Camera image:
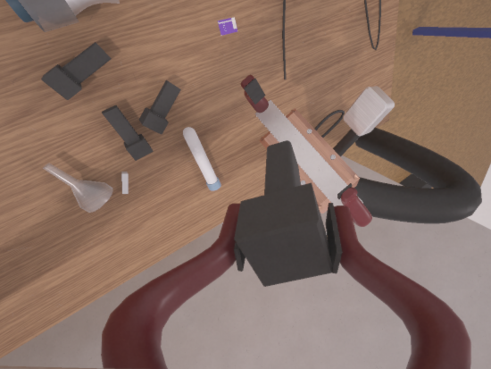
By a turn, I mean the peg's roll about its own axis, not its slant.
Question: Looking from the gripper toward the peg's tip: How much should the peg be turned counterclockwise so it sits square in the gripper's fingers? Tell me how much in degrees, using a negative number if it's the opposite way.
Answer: -17.3
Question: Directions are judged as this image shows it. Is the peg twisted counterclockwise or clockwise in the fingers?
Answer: Counterclockwise
